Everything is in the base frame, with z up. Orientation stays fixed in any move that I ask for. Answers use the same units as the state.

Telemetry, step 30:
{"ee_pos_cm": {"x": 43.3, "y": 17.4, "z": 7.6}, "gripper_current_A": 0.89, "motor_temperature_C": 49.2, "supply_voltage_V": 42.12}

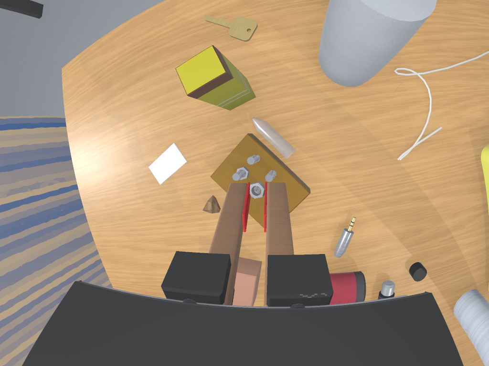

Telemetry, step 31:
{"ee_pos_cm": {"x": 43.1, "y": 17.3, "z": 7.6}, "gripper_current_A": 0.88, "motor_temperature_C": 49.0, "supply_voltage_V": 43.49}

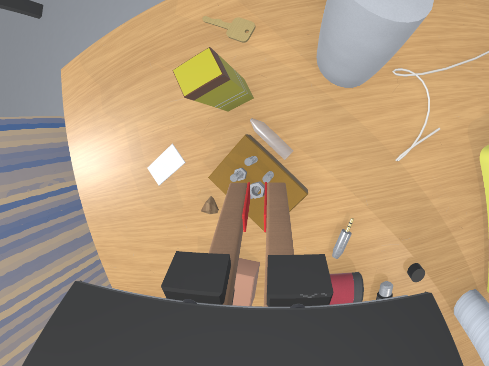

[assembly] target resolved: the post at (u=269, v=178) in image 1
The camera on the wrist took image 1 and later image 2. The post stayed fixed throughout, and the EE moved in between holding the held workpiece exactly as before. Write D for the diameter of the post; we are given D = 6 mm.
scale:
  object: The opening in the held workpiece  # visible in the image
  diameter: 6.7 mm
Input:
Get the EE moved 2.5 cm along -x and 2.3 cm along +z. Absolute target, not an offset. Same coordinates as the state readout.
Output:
{"x": 40.6, "y": 17.3, "z": 9.9}
